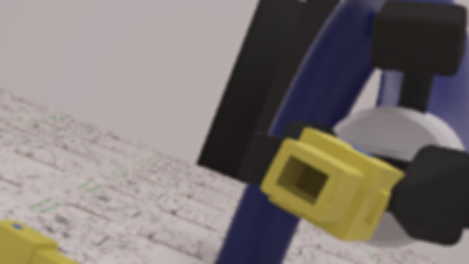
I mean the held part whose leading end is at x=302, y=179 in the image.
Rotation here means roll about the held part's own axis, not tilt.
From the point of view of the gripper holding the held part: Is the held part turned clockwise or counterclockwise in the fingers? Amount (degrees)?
17° counterclockwise
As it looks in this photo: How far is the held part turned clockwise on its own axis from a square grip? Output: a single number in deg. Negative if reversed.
+17
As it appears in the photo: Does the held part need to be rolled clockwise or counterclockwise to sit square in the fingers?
Counterclockwise
